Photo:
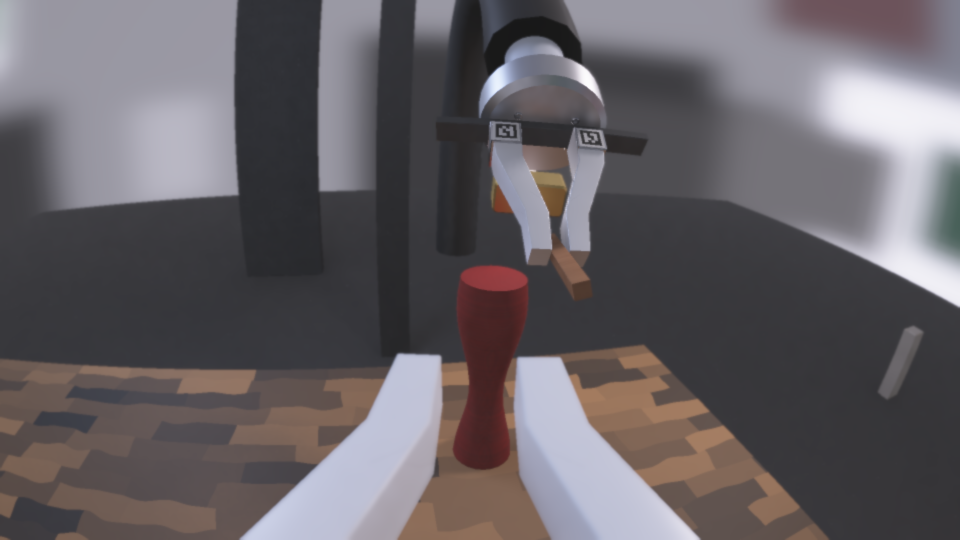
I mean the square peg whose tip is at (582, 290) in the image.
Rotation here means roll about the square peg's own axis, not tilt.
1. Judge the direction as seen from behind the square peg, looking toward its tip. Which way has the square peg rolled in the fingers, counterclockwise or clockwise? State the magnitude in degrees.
Clockwise, 17 deg
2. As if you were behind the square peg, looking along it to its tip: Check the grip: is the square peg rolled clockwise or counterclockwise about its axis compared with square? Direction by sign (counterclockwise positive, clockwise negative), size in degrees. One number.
-17
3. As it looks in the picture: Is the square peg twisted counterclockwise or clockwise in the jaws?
Counterclockwise
